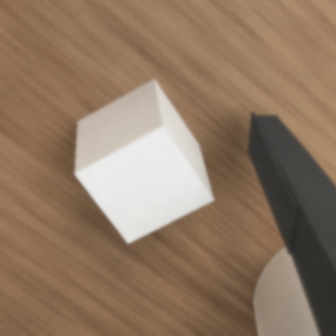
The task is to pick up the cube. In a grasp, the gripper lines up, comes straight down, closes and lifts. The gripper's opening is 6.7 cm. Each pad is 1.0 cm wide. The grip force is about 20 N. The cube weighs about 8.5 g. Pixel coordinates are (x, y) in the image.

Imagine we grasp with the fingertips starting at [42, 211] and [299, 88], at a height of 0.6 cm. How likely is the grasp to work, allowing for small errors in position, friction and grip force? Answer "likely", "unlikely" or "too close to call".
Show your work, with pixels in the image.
Way in: clear.
The fingers overlap it by 1.5 cm from their tips.
Width at the pads: 2.1 cm
Once gripped, the pads press on it head-on.
Weight: about 8.5 g
Center of mass: [141, 158], 0.4 cm horizontally from the middle of where it's gripped
The pads can hold that.
Answer: likely
